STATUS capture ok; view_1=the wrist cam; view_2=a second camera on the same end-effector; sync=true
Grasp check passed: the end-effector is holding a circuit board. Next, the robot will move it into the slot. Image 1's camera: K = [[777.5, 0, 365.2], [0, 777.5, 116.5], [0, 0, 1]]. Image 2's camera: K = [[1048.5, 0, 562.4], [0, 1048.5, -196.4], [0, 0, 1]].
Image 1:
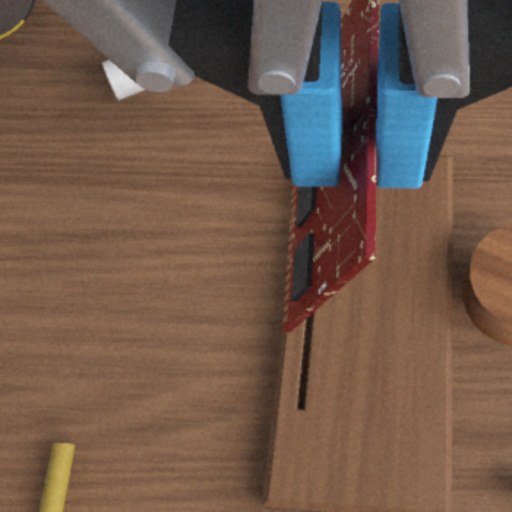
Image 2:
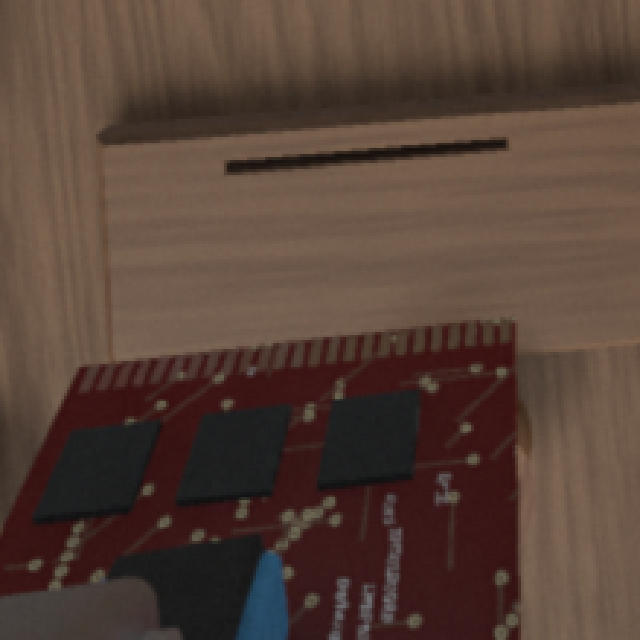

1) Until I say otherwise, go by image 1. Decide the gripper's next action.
Swing the circuit board's rear end 17 degrees left and 6 degrees away from the camera, pivoting on its leading end. Twist it 3 degrees clockwise, as seen from its rear end. Then slide it straight in.
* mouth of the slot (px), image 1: x=309, y=313
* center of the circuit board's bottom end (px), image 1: x=294, y=206
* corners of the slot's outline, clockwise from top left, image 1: x=314, y=229, x=321, y=229, x=304, y=408, x=296, y=407
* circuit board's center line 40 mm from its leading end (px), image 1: x=357, y=118
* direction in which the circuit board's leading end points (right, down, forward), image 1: [-0.33, 0.45, 0.83]
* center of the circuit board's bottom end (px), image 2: x=299, y=345
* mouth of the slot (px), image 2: x=368, y=155
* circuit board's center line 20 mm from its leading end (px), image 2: x=262, y=504
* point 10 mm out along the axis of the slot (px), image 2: x=361, y=173
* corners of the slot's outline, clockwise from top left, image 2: x=227, y=161, x=505, y=138, x=506, y=148, x=228, y=172
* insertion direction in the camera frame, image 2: [-0.07, 0.02, 1.00]
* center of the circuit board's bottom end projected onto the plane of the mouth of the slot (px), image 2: x=368, y=155
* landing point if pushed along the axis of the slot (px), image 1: x=309, y=313
